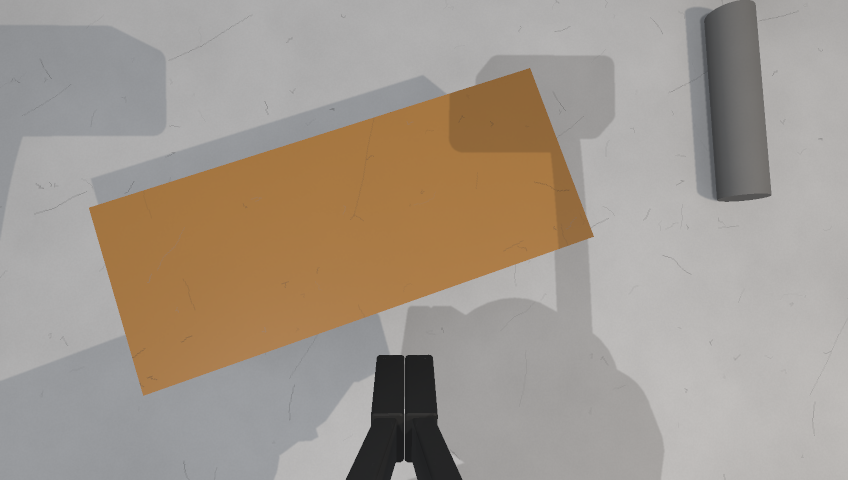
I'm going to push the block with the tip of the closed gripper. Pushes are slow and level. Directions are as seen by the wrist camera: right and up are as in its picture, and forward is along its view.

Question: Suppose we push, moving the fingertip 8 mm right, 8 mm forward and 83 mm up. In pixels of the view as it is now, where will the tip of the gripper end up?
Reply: (426, 161)

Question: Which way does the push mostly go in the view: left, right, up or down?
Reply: up

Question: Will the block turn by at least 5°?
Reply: Yes
